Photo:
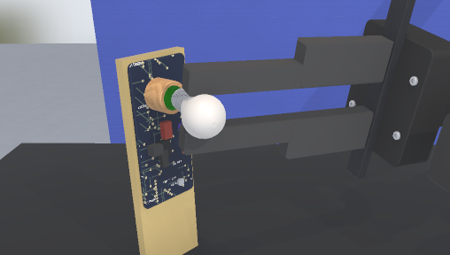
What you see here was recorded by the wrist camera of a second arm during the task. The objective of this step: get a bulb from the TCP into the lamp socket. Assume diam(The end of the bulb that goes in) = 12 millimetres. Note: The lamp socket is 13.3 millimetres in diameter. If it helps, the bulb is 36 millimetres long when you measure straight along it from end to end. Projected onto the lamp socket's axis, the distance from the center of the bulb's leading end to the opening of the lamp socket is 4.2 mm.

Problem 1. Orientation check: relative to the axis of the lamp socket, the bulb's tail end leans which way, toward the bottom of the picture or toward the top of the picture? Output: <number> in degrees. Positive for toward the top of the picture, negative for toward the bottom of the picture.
-13
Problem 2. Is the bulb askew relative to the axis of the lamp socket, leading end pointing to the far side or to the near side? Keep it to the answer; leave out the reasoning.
Far side
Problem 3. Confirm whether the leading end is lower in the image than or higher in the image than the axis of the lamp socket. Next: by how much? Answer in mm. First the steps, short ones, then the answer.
Leading end at [181, 98], lamp socket at [173, 97]
Gap along the axis ≈ 4.2 mm
Pushed straight in, it lands at [175, 97]
Its miss has a component of 1.3 px toward the top of the picture
Scale that way ≈ 1.91 px/mm
Offset = 1.3 / 1.91 = 0.7 mm
Answer: 0.7 mm higher
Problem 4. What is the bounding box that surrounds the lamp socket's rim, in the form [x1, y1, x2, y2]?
[163, 85, 182, 110]
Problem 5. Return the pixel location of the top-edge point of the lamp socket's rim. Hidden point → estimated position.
[176, 85]
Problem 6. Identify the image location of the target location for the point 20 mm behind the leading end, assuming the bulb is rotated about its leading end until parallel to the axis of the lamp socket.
[208, 105]
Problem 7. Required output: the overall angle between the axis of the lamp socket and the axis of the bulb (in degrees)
19
